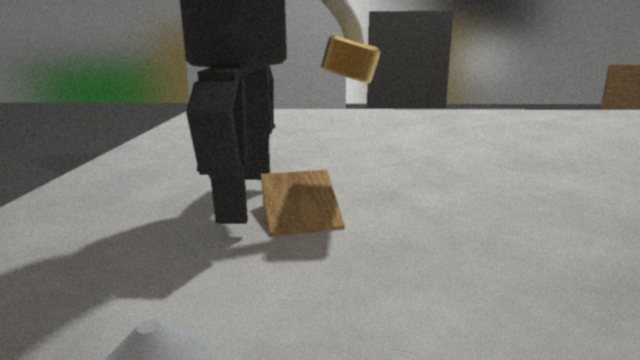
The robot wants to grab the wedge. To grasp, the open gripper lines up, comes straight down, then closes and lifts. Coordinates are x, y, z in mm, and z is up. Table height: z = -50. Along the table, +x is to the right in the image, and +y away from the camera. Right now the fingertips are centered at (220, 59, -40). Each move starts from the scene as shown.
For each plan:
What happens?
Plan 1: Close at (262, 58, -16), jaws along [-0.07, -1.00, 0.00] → The fingers miss it, and close on air.
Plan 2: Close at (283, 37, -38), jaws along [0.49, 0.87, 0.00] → It slips out of the fingers as they lift.
